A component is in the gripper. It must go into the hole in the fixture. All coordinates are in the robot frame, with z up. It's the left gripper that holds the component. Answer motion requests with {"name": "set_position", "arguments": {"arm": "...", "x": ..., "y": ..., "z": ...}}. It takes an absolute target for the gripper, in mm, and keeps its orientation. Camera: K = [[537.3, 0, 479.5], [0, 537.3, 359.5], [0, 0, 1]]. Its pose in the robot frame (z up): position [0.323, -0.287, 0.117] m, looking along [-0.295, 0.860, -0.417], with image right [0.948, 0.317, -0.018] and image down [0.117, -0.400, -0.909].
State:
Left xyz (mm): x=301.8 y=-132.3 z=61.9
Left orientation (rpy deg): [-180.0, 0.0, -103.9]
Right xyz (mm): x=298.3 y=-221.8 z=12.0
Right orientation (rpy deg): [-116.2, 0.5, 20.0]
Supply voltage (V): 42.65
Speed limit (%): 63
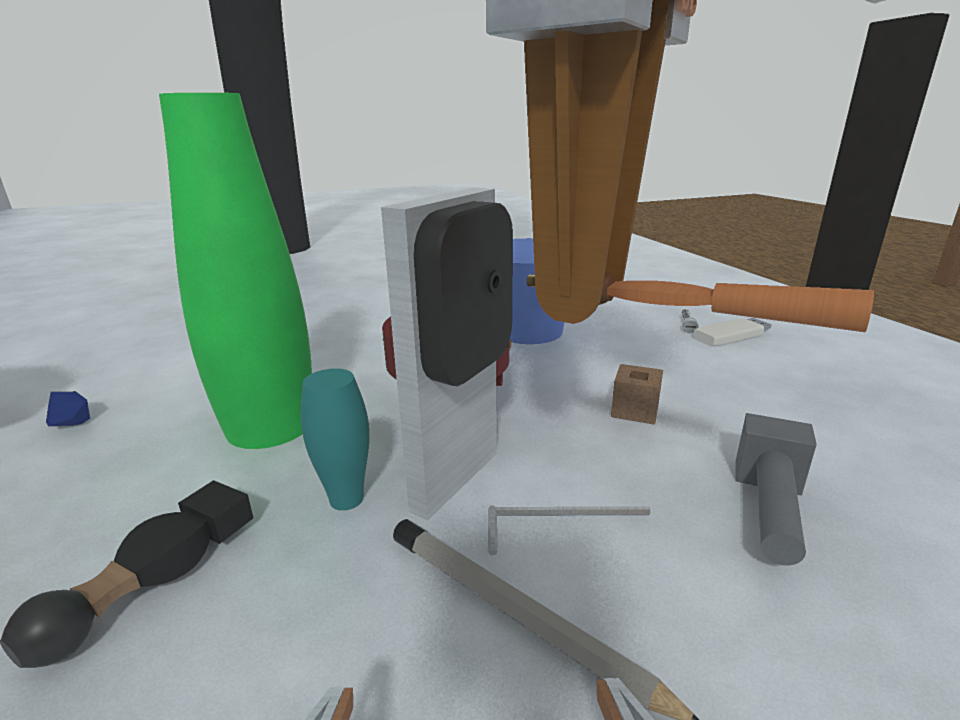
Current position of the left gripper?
x=301.8 y=-132.3 z=61.9
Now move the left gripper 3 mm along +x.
{"name": "set_position", "arguments": {"arm": "left", "x": 304.8, "y": -132.3, "z": 61.9}}
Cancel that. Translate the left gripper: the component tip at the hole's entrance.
{"name": "set_position", "arguments": {"arm": "left", "x": 290.8, "y": -132.4, "z": 60.6}}
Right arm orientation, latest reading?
[-116.2, 0.5, 20.0]
